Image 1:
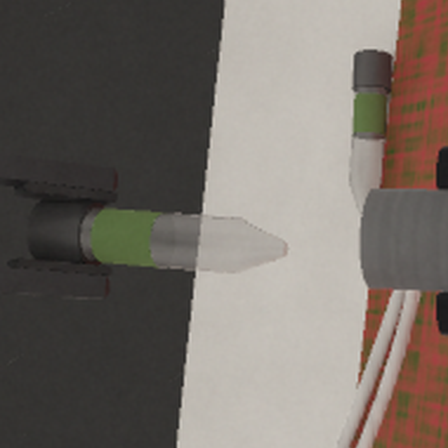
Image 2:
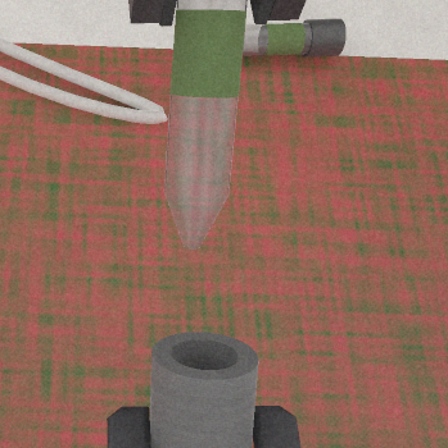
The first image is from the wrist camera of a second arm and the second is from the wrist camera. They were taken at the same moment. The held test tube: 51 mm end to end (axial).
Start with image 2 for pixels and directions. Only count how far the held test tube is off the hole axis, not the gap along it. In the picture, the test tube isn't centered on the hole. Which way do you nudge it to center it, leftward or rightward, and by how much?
Rightward, 2.9 mm
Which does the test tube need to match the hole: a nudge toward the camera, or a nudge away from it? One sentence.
It needs a nudge toward the camera.
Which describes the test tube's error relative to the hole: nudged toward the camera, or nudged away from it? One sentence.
It's nudged away from the camera.
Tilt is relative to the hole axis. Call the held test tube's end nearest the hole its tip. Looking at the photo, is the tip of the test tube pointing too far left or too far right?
It's pointing too far left.
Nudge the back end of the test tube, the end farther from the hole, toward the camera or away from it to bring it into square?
Toward the camera
